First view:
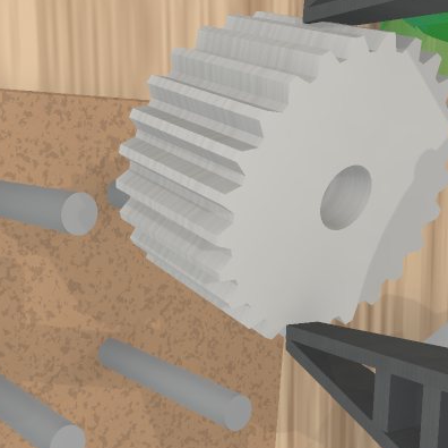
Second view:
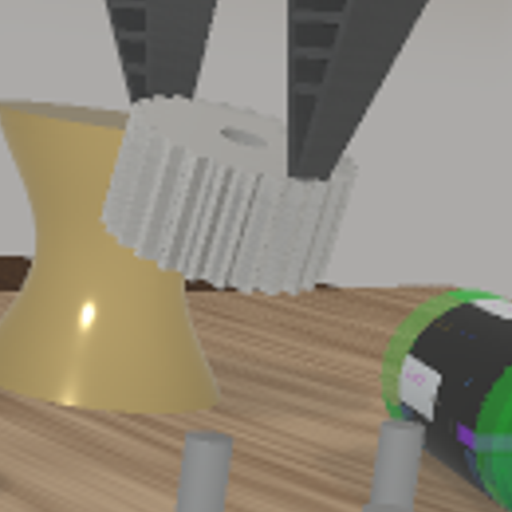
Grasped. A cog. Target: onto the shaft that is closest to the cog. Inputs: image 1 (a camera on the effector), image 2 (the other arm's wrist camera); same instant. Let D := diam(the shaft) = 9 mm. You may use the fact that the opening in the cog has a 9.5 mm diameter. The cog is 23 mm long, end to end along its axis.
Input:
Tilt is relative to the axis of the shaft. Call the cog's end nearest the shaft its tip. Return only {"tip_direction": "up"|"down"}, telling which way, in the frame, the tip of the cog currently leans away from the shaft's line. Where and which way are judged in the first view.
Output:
{"tip_direction": "up"}
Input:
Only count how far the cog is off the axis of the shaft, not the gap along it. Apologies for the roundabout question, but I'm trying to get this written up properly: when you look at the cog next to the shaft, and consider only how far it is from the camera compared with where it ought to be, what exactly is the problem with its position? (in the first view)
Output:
It's too far from the camera
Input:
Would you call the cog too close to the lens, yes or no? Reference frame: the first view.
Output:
No
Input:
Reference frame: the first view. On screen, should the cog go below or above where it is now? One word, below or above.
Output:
below
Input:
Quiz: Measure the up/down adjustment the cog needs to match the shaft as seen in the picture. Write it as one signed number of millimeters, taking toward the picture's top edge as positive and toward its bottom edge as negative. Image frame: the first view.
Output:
-14.5 mm
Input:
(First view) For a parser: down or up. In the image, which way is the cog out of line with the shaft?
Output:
up
